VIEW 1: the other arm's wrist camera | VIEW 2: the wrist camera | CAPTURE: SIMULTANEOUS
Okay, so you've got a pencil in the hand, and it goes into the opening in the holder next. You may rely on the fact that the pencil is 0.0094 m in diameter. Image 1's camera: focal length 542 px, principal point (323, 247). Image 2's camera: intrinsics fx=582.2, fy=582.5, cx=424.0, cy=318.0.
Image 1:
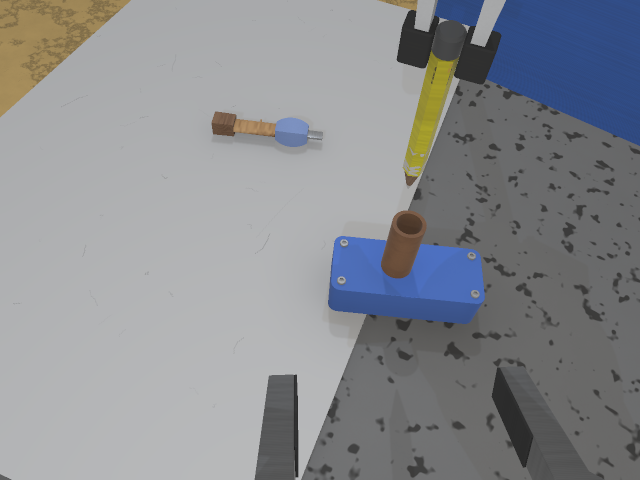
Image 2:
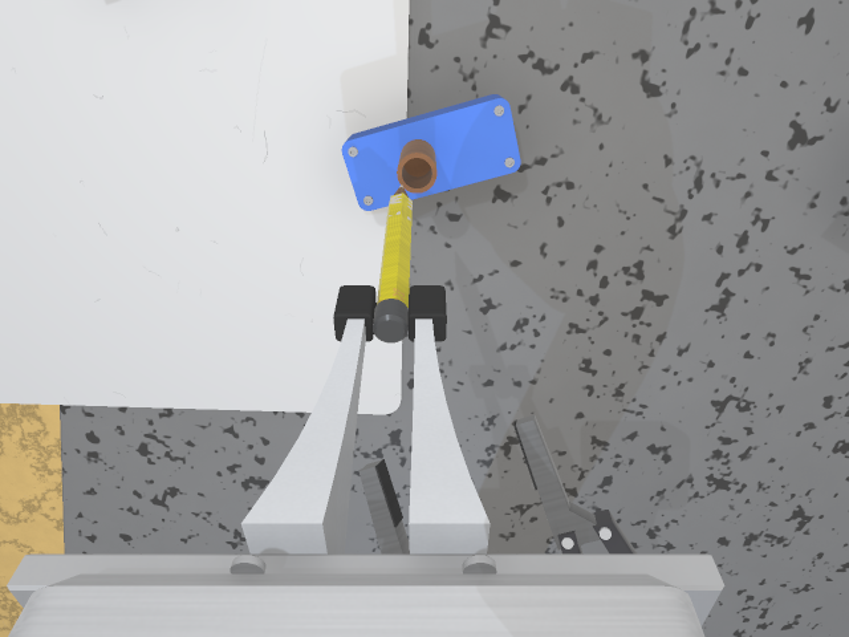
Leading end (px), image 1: (408, 187)
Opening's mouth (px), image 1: (409, 223)
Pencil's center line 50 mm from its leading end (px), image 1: (427, 119)
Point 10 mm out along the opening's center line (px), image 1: (413, 211)
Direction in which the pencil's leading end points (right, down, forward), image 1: [0.00, 0.42, 0.91]
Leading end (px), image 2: (401, 186)
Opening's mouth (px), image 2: (416, 173)
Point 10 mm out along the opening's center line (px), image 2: (416, 178)
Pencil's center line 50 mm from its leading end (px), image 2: (396, 249)
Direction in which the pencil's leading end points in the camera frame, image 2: [0.00, -0.59, 0.81]
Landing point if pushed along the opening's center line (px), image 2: (403, 173)
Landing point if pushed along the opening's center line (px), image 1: (398, 220)

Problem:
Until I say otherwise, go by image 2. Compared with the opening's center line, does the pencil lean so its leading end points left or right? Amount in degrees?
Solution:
0°

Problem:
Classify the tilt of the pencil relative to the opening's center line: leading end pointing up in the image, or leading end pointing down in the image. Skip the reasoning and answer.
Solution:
Up

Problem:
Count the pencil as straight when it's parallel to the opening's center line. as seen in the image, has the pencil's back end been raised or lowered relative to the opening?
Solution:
it's been lowered.

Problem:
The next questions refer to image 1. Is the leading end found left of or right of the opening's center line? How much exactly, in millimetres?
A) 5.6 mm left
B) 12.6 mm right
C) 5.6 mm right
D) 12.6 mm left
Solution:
A

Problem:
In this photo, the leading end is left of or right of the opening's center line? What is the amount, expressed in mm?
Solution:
Left, 5.6 mm
